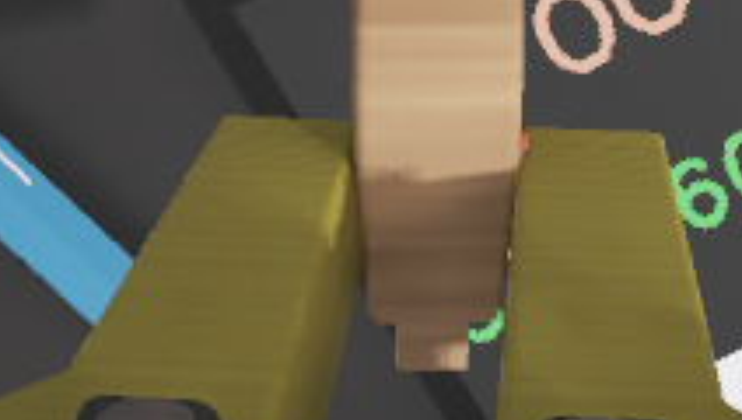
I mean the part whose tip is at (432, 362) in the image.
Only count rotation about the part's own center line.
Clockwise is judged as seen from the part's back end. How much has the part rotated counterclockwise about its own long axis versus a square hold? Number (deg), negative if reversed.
7
